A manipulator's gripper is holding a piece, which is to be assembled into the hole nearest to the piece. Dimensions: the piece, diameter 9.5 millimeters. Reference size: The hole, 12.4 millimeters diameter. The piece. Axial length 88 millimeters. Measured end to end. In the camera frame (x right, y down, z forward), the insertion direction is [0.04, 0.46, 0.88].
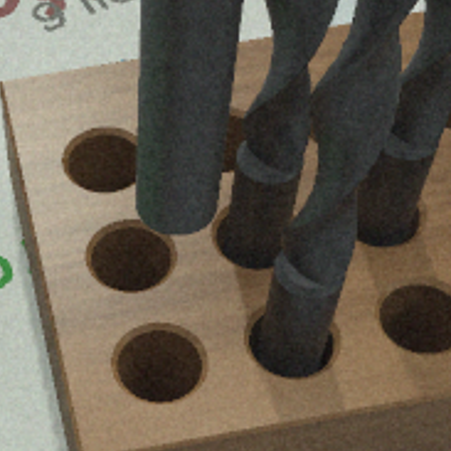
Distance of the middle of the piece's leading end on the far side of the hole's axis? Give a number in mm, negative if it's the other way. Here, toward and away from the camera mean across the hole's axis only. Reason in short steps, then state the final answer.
Bottom at [176, 208], hole at [159, 362]
Gap along the axis ≈ 35.5 mm
Pushed straight in, it lands at [164, 369]
Its miss has a component of 6.9 px towards the camera
Scale that way ≈ 5.86 px/mm
Offset = 6.9 / 5.86 = 1.2 mm
Answer: -1.2

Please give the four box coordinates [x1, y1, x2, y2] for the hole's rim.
[117, 327, 202, 399]

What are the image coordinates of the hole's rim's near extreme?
[157, 399]

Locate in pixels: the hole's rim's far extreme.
[162, 327]

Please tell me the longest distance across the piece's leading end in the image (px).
65 px

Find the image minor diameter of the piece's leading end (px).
51 px

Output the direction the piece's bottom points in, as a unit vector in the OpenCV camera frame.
[0.04, 0.46, 0.89]

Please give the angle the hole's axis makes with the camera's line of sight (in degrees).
32 degrees

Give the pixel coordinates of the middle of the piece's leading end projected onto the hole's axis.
[170, 200]

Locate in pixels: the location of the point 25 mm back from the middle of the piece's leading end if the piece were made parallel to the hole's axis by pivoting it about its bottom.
[188, 38]
